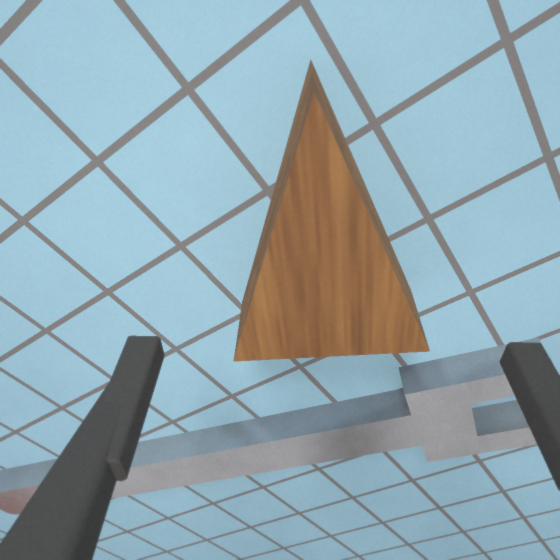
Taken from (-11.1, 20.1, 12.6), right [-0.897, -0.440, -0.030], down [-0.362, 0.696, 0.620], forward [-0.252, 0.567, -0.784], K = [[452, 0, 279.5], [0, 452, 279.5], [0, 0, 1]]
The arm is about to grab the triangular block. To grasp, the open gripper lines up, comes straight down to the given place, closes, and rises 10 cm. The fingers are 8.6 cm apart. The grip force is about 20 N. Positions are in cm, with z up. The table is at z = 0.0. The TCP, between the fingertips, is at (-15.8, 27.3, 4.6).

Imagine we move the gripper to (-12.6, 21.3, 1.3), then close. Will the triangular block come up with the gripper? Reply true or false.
false
